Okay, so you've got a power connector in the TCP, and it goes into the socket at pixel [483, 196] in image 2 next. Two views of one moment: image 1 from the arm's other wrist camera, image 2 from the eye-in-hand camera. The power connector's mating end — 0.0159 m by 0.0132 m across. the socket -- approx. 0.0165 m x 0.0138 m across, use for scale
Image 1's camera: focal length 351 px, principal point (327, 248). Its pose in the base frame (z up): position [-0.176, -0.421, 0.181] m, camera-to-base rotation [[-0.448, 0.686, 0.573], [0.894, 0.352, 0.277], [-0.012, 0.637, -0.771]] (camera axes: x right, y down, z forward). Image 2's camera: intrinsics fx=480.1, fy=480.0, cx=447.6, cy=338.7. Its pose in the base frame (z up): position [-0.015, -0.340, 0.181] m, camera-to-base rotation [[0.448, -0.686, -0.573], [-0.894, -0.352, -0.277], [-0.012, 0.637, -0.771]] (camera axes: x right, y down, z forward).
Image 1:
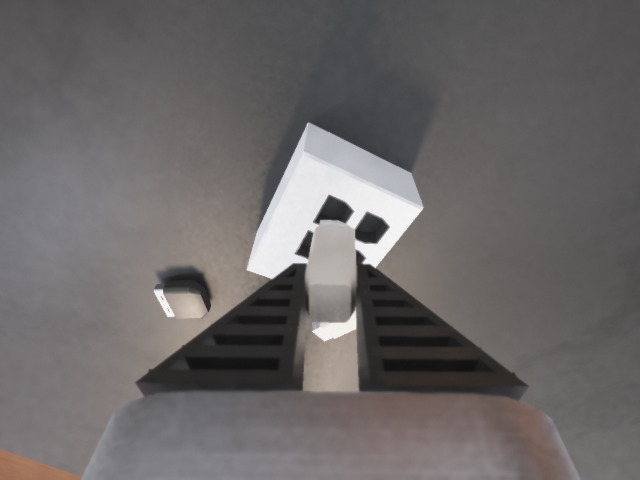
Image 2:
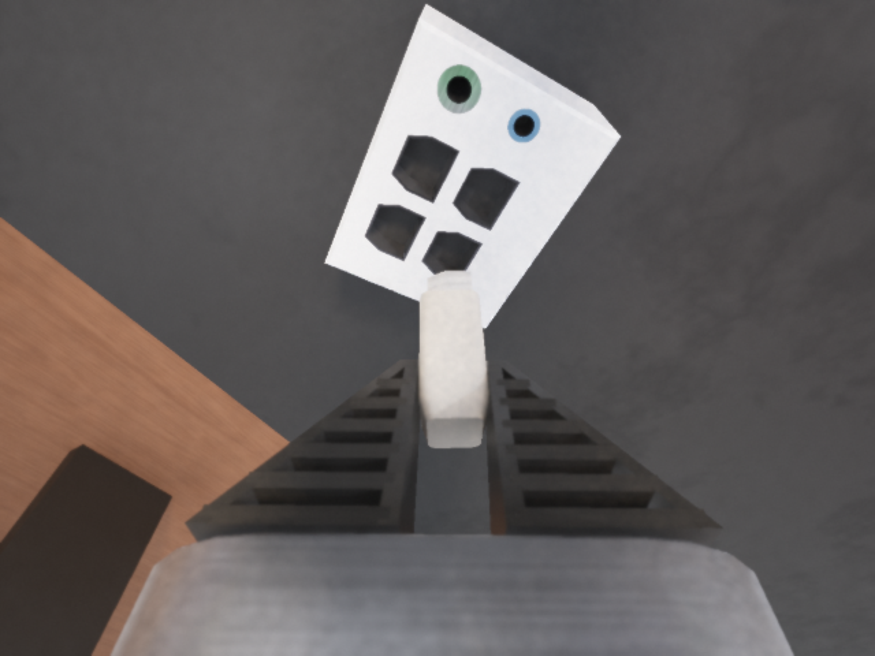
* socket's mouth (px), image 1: (314, 247)
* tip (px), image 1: (335, 236)
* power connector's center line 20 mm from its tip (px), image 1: (333, 258)
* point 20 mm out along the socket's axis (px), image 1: (312, 273)
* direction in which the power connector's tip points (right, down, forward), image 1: [0.05, -0.47, 0.88]
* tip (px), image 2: (448, 289)
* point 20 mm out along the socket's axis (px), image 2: (486, 225)
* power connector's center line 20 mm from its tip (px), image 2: (450, 339)
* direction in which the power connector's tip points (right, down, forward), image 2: [-0.03, -0.78, 0.63]
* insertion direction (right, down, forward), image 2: [0.01, -0.64, 0.77]
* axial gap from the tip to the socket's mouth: 19 mm
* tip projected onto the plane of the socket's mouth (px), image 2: (449, 258)
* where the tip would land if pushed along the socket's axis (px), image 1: (334, 212)

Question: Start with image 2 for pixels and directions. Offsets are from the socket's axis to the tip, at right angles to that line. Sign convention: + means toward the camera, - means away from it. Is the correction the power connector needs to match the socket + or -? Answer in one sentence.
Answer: The correction is +.

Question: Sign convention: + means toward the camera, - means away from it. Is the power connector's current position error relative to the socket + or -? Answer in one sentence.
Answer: The error is -.

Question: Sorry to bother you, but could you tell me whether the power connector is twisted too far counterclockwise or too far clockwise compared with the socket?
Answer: Counterclockwise

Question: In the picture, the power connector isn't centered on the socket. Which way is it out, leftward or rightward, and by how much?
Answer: Leftward, 12 mm

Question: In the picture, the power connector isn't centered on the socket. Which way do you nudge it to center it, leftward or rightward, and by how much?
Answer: Rightward, 12 mm

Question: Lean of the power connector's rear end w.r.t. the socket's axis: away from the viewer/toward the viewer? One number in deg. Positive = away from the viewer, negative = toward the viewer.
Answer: 11

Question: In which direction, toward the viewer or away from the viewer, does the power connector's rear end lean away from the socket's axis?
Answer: away

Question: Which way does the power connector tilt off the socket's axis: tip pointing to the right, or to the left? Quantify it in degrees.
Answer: 2 degrees left

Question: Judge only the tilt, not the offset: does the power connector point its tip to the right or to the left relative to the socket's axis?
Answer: left

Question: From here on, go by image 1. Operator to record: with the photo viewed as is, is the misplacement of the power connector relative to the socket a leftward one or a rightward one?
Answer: Rightward

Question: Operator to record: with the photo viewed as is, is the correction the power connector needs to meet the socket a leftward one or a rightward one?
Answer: Leftward
